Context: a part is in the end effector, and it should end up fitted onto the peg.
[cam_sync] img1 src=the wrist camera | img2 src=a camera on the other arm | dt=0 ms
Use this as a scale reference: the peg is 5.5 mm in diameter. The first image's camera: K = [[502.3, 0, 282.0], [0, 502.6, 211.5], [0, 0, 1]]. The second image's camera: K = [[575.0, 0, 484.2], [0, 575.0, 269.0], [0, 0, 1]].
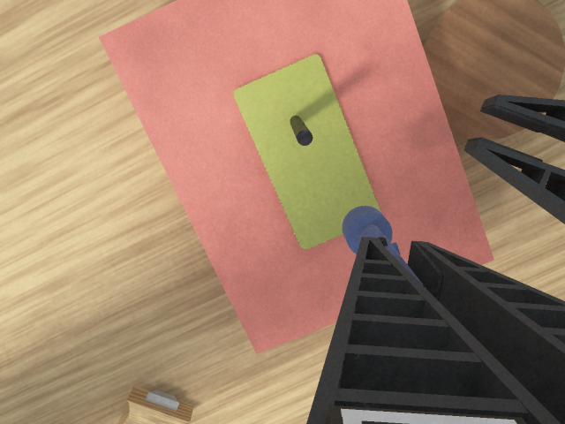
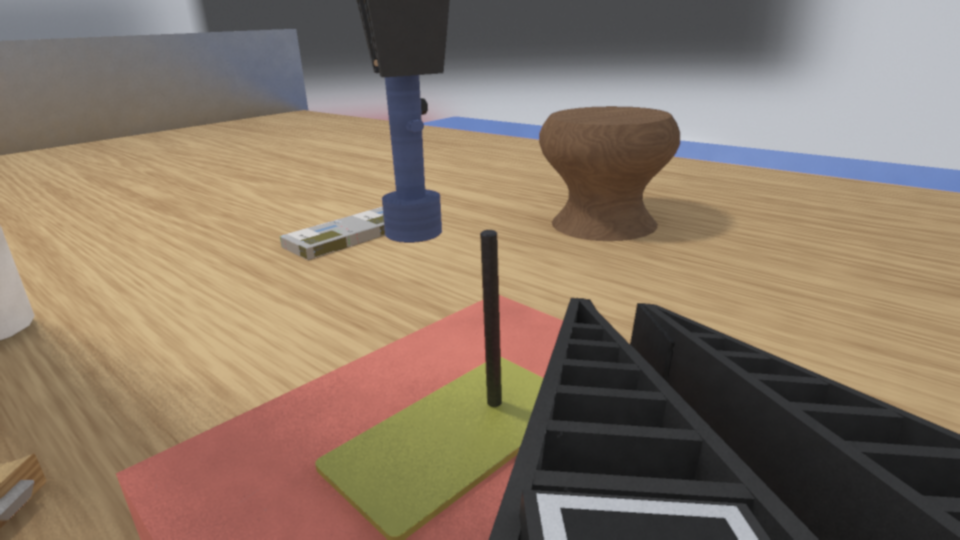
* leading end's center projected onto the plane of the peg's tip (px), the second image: (417, 270)
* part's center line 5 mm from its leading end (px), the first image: (366, 231)
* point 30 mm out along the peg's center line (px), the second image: (485, 134)
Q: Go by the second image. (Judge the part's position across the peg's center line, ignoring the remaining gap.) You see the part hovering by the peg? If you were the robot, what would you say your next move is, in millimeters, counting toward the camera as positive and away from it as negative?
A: -27 mm
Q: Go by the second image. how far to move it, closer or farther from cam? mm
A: farther, 27 mm
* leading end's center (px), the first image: (363, 226)
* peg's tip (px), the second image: (488, 231)
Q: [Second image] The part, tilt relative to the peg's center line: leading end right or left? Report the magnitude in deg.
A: 0.7 degrees left
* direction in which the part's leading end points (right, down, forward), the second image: [0.02, 0.92, 0.39]
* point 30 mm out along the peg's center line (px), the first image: (311, 150)
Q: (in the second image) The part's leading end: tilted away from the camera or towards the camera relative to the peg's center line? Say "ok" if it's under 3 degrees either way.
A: ok
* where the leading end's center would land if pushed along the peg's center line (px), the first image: (358, 218)
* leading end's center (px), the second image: (413, 233)
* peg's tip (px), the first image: (304, 138)
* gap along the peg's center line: 10 mm
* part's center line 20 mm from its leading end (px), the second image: (408, 156)
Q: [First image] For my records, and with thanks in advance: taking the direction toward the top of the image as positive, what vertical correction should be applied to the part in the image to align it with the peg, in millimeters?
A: +28 mm
